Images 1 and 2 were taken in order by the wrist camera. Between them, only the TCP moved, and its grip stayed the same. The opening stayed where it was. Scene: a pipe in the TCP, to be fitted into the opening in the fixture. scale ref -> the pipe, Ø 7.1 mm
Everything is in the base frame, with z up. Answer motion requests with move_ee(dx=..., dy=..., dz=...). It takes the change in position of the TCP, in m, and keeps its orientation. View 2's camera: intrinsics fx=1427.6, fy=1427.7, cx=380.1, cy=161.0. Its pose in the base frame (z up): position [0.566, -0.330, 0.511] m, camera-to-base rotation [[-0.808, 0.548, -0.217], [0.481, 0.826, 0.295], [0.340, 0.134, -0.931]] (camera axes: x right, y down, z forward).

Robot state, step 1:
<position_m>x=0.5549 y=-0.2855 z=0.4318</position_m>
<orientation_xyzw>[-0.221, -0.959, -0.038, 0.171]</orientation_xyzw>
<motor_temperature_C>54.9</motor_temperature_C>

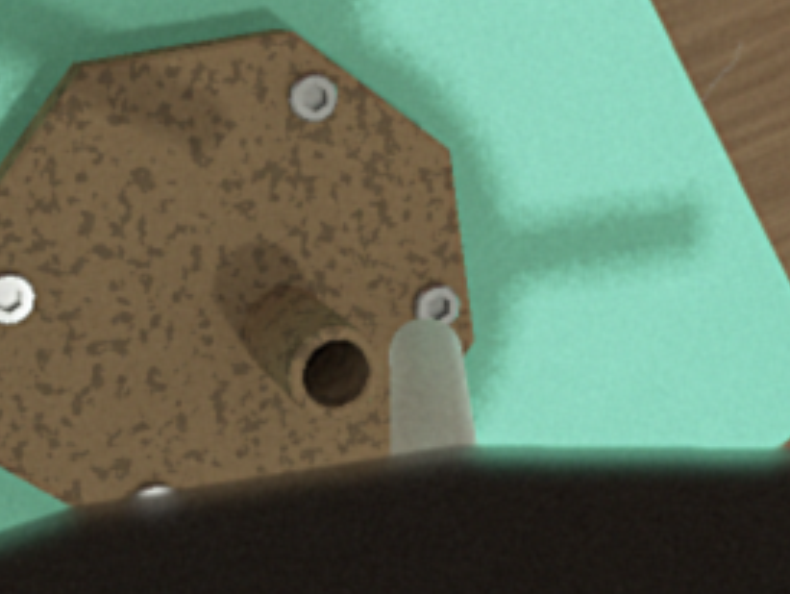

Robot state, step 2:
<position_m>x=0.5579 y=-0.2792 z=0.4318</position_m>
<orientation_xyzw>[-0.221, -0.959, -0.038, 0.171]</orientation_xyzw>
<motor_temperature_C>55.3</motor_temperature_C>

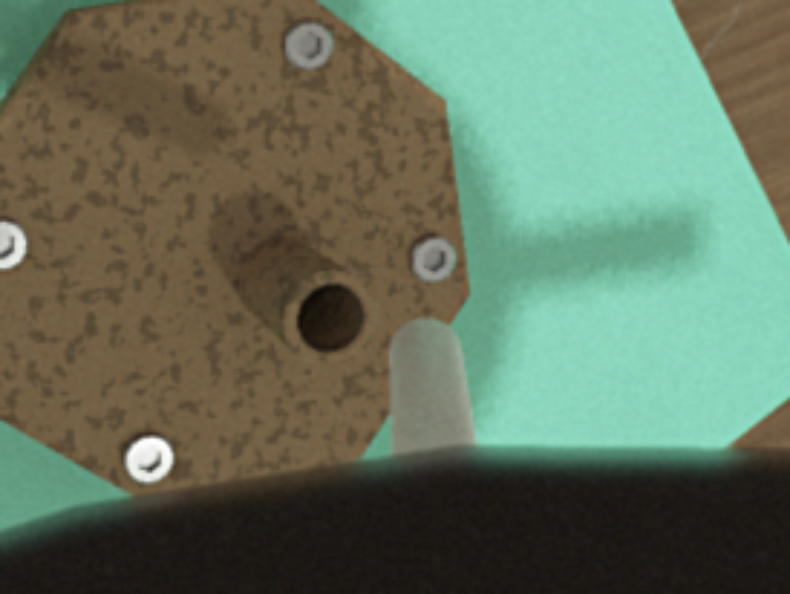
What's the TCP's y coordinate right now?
-0.2792 m
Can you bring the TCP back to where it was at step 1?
move_ee(dx=-0.0030, dy=-0.0063, dz=0.0000)
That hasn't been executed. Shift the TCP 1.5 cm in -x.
move_ee(dx=-0.0150, dy=0.0000, dz=0.0000)
